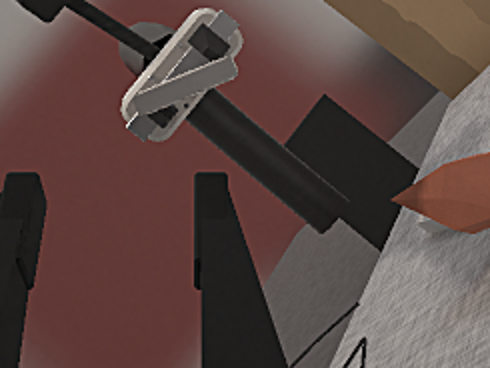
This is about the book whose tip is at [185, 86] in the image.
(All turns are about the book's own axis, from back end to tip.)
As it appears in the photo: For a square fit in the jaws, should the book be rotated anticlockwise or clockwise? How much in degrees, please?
Anticlockwise, 28°
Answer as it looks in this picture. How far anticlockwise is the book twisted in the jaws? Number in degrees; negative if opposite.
-28
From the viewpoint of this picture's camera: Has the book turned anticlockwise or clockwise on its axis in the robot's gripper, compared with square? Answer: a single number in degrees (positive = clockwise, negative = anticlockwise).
28
